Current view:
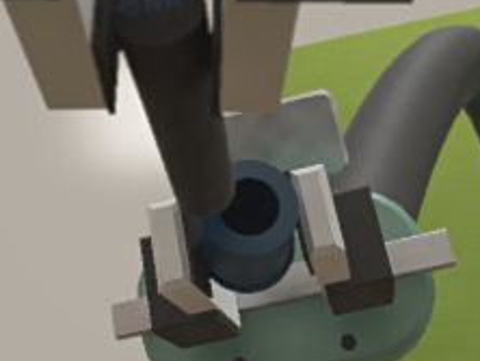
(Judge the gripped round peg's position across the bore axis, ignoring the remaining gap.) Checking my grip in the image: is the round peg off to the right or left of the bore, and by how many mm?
Left, 9.8 mm
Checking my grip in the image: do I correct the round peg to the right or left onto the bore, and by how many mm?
Right, 9.8 mm
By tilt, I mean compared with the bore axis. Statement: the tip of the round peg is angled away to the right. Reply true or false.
true
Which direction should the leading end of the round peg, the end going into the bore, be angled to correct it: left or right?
left
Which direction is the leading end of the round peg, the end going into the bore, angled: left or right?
right
